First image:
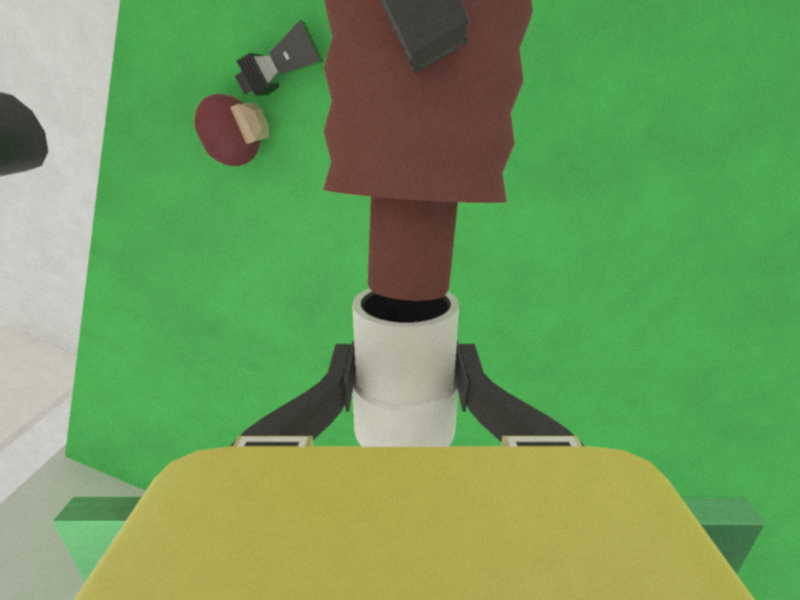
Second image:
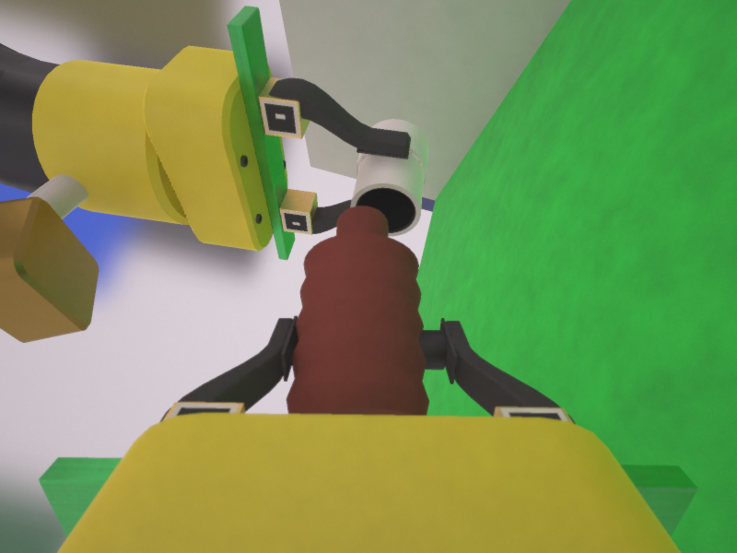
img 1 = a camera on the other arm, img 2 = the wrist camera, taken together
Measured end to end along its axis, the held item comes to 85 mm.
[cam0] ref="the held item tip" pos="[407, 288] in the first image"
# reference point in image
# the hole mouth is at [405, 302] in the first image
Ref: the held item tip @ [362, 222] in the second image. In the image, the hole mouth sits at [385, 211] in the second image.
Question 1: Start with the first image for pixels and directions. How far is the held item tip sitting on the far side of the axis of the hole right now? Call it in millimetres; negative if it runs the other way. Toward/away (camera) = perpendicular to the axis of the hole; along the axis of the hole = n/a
-9.3
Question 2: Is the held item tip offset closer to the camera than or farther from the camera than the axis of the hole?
closer
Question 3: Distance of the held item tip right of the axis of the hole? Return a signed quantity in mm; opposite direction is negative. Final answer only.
0.6
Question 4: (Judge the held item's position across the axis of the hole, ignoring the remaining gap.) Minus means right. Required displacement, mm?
0.6 mm
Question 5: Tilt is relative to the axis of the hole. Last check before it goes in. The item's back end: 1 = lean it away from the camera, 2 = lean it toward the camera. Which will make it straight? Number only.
2
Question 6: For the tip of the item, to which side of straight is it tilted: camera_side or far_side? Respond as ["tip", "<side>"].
["tip", "camera_side"]
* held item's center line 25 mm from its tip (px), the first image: [414, 195]
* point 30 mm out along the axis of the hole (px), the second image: [377, 262]
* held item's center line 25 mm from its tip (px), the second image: [361, 269]
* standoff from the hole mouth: 8.3 mm
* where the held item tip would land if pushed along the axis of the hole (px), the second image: [365, 210]
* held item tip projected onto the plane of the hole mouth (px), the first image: [407, 315]
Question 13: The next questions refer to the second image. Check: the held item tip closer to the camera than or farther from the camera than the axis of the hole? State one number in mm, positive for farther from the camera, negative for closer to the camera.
1.1
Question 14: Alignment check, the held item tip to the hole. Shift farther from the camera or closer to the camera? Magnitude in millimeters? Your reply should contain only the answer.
1.1 mm closer
